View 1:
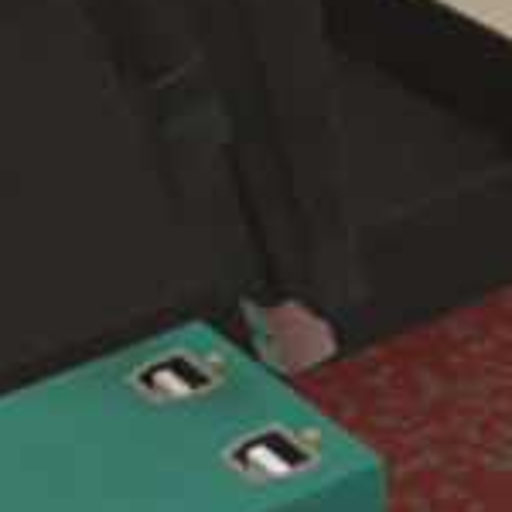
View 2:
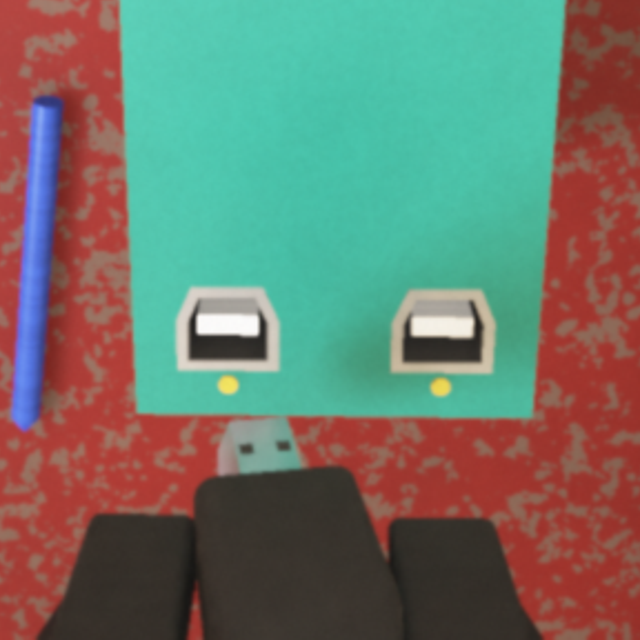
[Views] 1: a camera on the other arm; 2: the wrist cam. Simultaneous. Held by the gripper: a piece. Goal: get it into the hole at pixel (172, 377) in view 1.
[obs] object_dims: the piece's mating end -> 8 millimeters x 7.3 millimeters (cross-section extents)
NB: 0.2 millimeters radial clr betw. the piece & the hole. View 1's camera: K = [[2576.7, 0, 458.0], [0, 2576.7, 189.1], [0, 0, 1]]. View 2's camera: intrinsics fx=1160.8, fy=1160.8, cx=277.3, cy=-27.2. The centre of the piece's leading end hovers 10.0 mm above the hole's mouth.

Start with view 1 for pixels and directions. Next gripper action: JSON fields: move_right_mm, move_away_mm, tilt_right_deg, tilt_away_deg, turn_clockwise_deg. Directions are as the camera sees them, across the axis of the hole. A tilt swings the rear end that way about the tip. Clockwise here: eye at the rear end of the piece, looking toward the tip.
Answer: {"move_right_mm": -16.3, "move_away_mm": 12.5, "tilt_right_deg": 14, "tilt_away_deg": -2, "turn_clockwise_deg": 0}
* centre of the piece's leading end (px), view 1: [296, 357]
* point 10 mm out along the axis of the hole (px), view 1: [167, 314]
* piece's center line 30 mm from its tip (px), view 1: [229, 155]
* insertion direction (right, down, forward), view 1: [0.00, 0.87, 0.48]
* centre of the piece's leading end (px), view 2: [258, 452]
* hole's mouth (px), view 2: [443, 331]
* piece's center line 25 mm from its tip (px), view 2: [298, 619]
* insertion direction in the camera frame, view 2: [0.02, -0.30, 0.95]
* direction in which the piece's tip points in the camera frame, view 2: [-0.14, -0.12, 0.98]
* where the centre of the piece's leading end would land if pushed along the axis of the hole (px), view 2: [261, 387]
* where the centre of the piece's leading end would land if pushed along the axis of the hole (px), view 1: [299, 422]
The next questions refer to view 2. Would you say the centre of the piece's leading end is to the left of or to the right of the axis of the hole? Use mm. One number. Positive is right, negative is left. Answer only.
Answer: -19.7
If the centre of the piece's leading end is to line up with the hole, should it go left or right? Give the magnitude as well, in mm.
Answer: right, 19.7 mm
